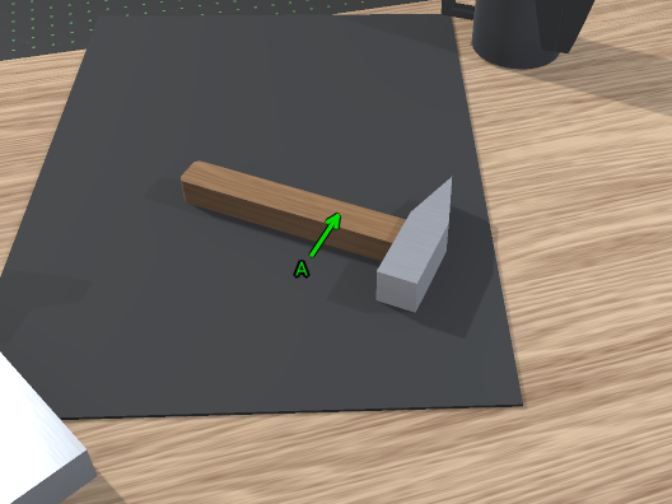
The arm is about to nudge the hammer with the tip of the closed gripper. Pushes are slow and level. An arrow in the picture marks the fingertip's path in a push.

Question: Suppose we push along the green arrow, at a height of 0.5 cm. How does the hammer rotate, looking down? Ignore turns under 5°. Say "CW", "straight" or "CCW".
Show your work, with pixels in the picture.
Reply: The push goes from (311, 254) to (337, 216).
In the picture, it goes mostly up.
The center of mass is at (407, 244). Projected to the push's height, it's at (406, 253).
The push's line passes left of the center of mass.
Pushing up, left of the center of mass, turns it clockwise.
Answer: CW
